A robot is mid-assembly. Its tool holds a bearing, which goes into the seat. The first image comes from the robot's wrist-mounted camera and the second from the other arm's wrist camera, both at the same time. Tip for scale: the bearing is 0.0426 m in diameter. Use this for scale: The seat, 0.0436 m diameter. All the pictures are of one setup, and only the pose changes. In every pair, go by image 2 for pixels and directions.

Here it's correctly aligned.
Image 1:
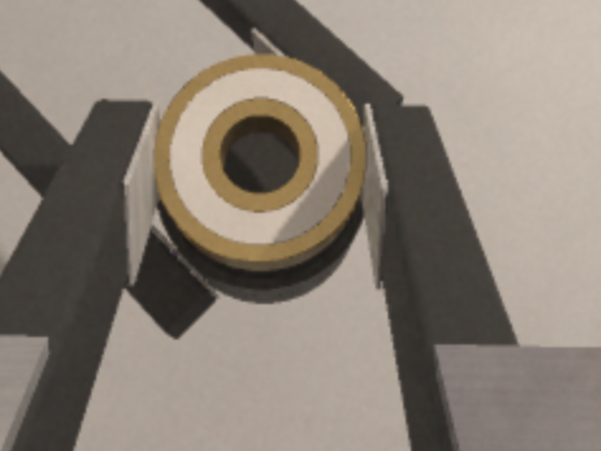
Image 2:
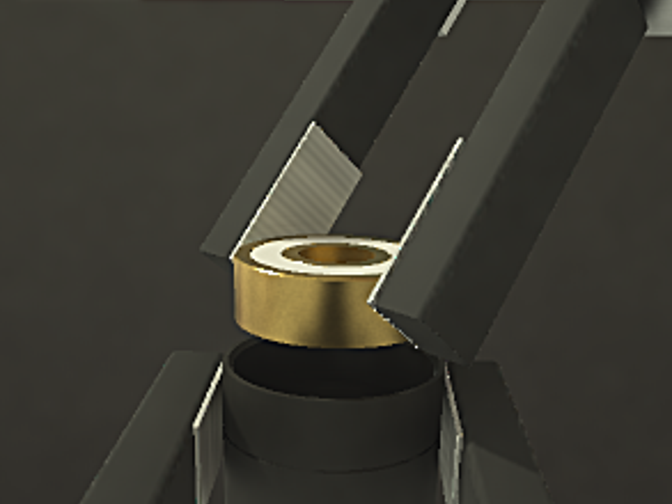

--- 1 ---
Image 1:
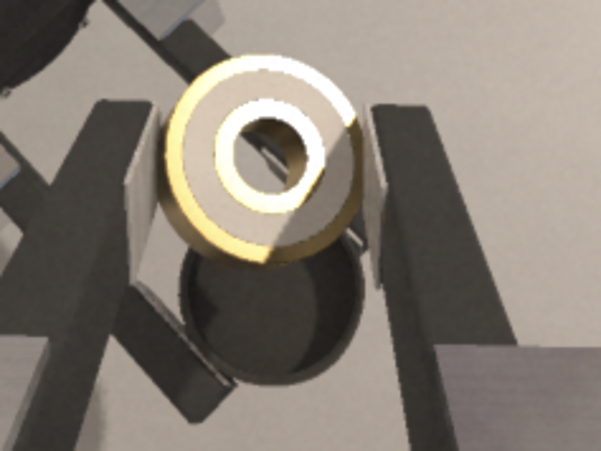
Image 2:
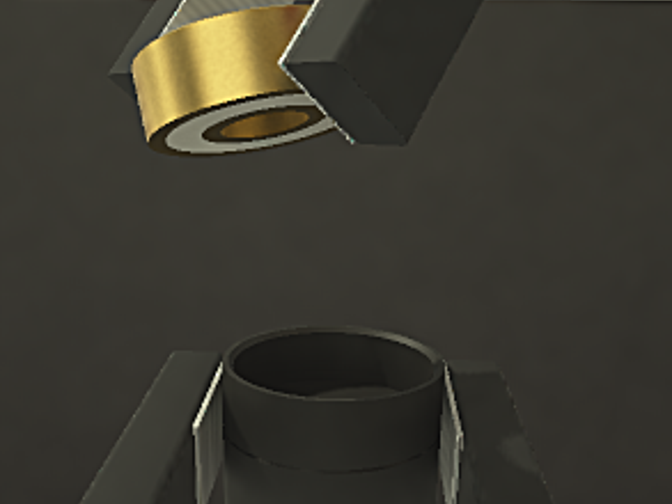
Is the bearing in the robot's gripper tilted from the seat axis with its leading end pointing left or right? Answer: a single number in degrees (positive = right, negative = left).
13
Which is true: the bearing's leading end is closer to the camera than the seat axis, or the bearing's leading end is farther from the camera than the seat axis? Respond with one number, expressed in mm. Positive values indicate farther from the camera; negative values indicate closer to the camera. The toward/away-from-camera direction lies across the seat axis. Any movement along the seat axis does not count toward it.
-13.6
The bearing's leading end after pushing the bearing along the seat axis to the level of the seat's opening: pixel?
[265, 380]

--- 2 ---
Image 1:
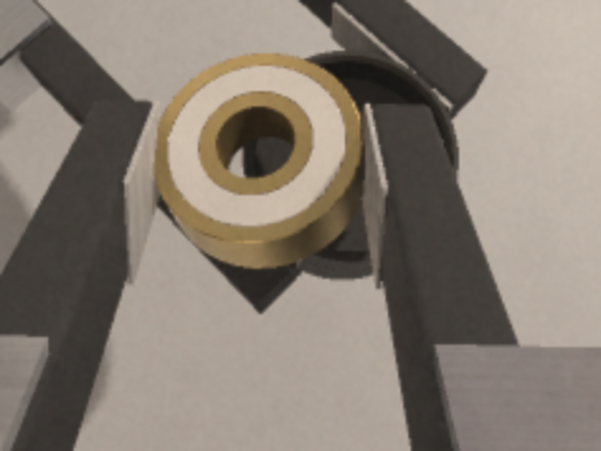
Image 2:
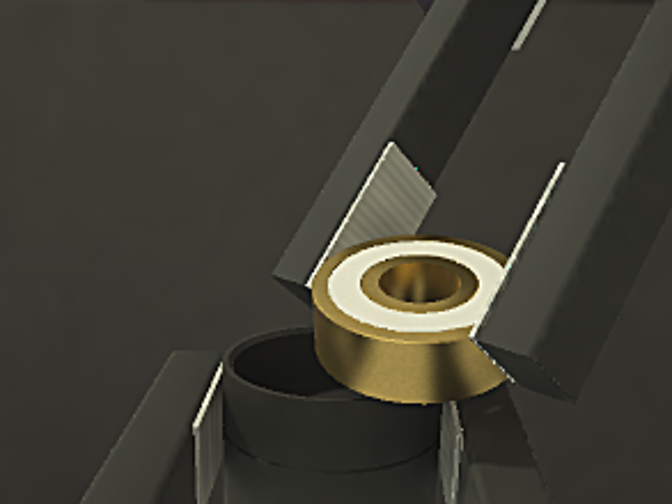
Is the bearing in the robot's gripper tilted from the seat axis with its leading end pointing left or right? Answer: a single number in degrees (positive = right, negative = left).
3
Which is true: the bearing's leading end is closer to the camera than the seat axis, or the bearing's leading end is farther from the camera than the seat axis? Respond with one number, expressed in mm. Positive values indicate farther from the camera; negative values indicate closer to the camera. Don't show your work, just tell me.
-8.3
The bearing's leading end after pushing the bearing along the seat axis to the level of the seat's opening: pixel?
[416, 375]

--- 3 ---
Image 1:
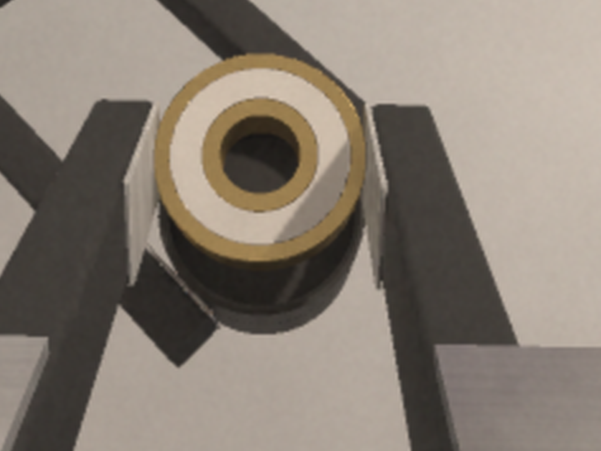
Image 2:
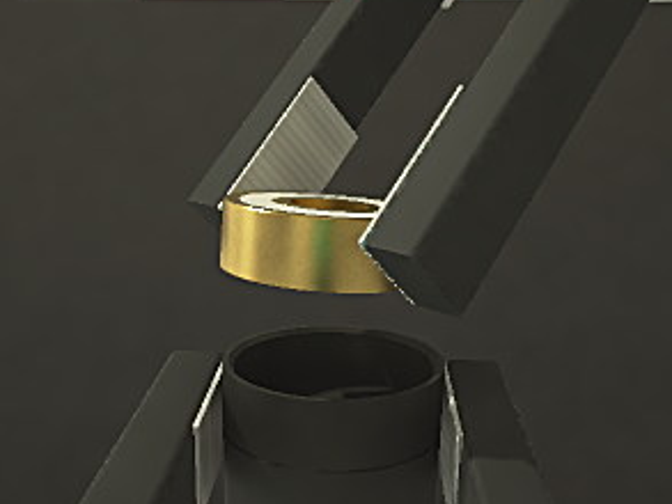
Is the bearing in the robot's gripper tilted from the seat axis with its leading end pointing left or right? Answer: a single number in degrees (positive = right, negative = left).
-3
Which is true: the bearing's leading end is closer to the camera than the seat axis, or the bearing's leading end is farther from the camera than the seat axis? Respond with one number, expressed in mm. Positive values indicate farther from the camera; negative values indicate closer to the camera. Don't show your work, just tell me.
-2.2
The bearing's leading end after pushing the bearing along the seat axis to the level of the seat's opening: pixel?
[322, 361]

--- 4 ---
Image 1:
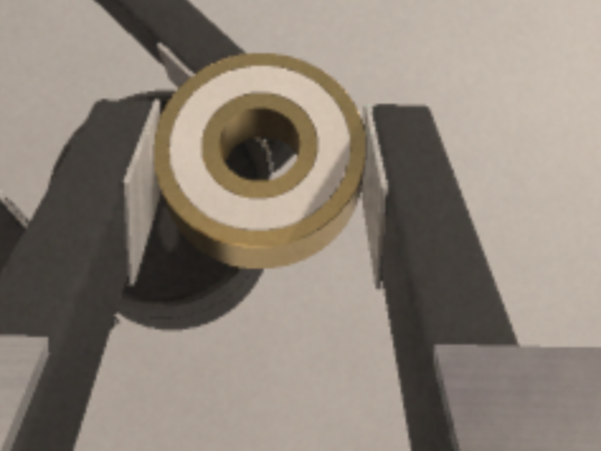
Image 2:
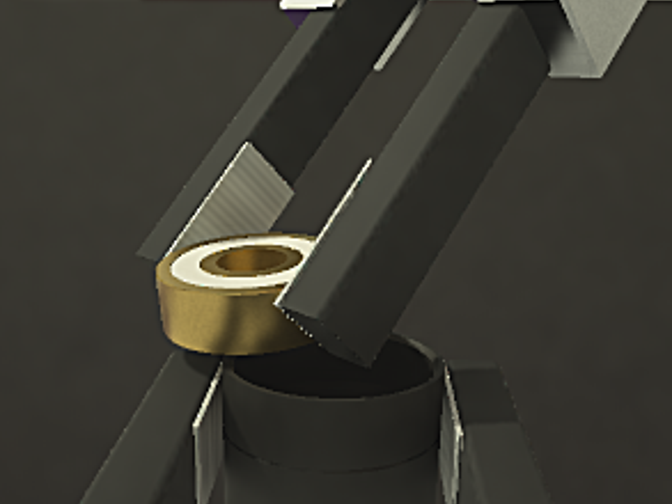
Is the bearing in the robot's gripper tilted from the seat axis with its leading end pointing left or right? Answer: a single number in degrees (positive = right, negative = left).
5
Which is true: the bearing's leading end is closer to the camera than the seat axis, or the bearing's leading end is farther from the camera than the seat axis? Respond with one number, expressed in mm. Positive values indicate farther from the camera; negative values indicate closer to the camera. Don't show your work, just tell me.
14.5
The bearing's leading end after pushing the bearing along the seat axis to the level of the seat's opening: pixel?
[257, 336]
